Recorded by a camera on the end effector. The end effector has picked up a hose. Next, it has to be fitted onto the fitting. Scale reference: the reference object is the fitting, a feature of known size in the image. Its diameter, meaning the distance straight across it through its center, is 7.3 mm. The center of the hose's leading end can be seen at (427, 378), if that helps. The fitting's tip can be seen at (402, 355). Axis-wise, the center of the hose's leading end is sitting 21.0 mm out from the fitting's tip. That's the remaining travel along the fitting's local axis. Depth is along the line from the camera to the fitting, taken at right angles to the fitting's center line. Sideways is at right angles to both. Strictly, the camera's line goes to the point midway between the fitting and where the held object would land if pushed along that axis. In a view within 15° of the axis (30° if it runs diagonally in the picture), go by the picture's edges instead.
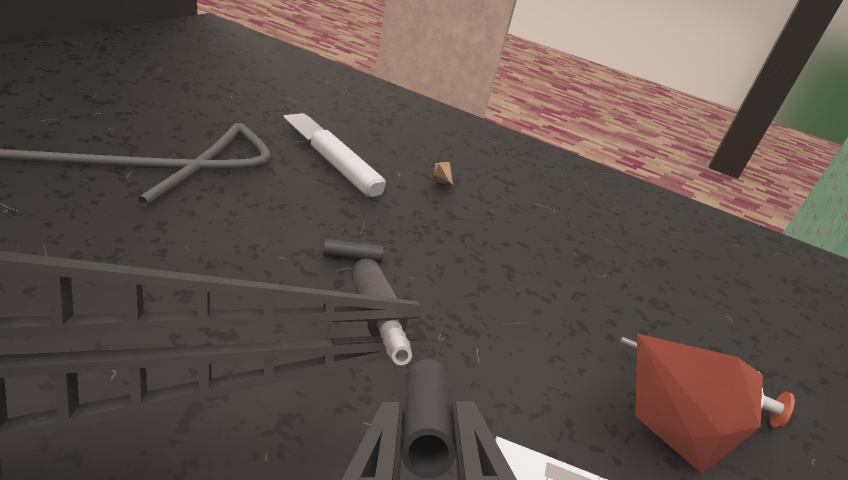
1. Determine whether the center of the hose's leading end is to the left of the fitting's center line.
No

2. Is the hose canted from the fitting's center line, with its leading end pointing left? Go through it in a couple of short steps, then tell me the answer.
Leading end at (427, 378)
30 mm back along its center line: (428, 441)
If it were straight, that would be at (458, 439)
The difference has a component of 27.9 px left
At about 5.11 px/mm, that's 27.9 / 5.11 = 5.5 mm
Its rear end leans asin(5.5 / 30) = 11° that way, so its leading end points right
So: No
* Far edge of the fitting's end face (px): (405, 364)
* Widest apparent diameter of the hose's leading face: 41 px
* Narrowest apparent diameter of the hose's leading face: 39 px
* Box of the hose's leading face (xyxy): [407, 358, 448, 397]
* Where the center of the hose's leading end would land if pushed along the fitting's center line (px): (412, 348)
